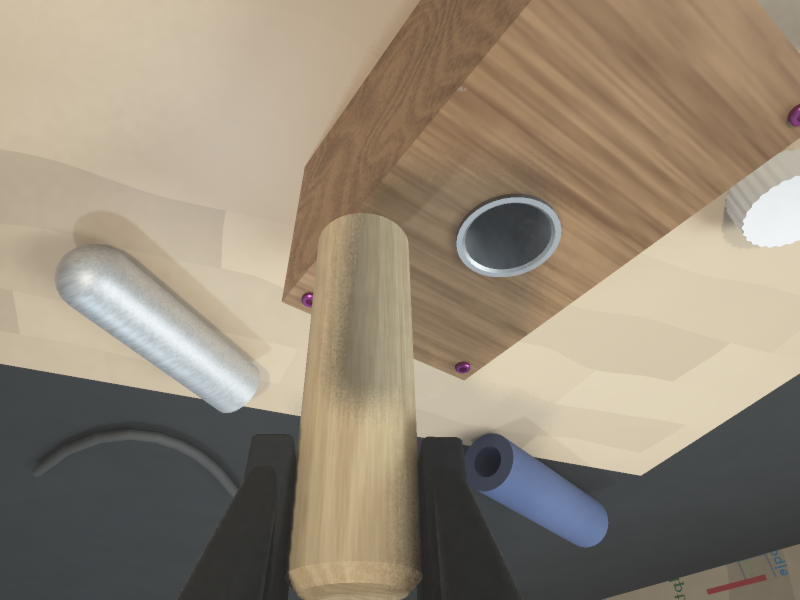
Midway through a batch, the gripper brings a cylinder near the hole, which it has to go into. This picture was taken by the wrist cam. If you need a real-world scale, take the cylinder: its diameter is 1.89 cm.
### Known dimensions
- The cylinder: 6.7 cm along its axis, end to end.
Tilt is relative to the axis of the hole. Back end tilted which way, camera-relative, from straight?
Away from the camera.
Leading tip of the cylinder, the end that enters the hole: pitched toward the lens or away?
Toward the lens
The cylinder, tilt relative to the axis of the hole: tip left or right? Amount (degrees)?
Right, 1 degree
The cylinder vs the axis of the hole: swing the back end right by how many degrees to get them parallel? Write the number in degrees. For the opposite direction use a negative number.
+1
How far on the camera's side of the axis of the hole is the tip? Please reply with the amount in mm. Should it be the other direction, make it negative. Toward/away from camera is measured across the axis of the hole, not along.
+11
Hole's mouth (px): (508, 240)
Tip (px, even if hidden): (363, 240)
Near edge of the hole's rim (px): (508, 205)
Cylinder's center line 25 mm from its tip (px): (361, 336)
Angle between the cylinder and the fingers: 8 degrees
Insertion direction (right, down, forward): [-0.02, -0.73, 0.68]
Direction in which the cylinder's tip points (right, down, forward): [-0.02, -0.78, 0.63]
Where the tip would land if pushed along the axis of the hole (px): (364, 218)
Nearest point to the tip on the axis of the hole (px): (513, 261)
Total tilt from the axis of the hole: 4 degrees
